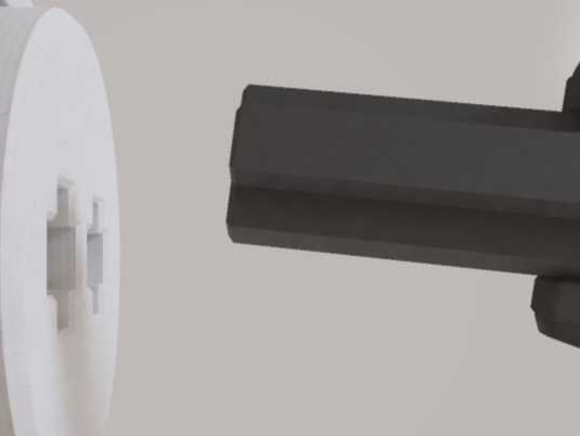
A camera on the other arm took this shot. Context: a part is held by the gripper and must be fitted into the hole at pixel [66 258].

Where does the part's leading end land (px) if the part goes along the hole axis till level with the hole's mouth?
x=56, y=164
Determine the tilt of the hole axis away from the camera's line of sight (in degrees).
77°
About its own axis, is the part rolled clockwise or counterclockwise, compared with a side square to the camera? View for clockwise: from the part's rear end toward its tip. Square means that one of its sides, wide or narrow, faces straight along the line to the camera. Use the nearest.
Clockwise
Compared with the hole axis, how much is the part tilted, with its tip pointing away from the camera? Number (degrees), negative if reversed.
+6
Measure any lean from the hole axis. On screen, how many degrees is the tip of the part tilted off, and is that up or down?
6°, up
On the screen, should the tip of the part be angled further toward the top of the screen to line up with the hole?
No
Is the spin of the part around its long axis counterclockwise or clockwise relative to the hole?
Clockwise
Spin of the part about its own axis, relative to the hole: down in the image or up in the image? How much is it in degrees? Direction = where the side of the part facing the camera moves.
Up, 13°
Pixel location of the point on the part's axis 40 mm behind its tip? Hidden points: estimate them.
x=519, y=192
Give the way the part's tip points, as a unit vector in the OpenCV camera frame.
[-0.99, -0.11, 0.08]
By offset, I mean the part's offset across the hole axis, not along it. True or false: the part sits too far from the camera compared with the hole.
False
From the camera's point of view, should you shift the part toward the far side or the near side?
The far side
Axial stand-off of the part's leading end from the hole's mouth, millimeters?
26 mm
